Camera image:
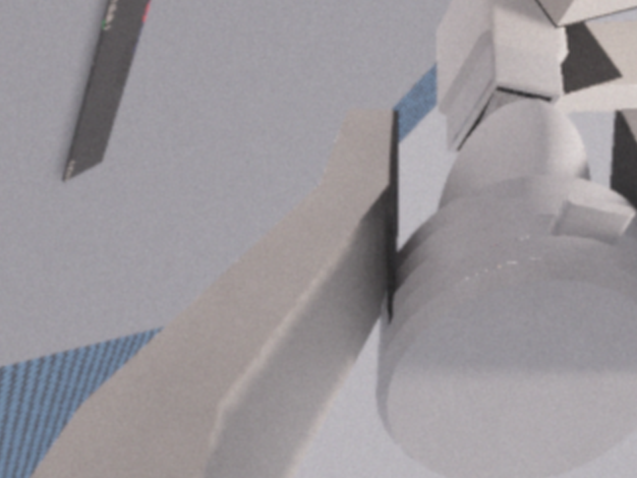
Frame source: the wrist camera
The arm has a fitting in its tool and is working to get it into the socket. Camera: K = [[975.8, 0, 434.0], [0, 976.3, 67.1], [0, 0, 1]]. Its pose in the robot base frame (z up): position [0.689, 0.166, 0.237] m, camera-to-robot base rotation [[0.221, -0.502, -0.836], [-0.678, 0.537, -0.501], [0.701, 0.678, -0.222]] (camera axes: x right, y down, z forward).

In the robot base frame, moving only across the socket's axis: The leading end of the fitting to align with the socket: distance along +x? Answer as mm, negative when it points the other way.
-6.2

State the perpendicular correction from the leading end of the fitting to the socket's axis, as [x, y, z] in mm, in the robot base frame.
[-6.2, -1.2, 2.6]

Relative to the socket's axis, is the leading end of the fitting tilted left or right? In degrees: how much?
1° left

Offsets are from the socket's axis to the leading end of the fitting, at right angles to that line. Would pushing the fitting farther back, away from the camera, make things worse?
No

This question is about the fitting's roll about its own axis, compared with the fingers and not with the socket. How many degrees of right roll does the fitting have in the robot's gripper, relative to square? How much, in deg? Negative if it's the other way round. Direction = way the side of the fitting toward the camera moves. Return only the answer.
17

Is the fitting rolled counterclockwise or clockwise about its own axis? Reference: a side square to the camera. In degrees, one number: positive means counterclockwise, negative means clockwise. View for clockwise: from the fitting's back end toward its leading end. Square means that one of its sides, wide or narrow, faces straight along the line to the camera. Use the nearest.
-24

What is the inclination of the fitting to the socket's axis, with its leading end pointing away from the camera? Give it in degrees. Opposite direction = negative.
14
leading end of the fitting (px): [499, 133]
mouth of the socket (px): [503, 124]
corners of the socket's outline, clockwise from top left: [498, 87], [550, 98], [507, 159], [458, 149]
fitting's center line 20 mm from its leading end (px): [508, 223]
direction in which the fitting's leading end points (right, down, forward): [-0.01, -0.60, 0.80]
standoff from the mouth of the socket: 6.7 mm
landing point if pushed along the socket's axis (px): [497, 101]
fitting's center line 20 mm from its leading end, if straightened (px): [506, 243]
